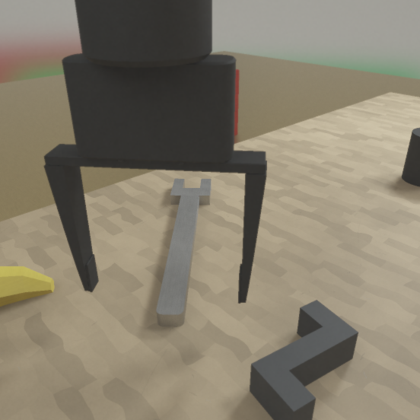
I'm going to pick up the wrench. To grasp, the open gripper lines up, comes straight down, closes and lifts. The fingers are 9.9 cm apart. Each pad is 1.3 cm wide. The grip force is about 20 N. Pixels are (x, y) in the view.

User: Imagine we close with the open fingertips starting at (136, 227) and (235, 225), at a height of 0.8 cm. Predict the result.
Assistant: It's held firmly, and lifts cleanly.
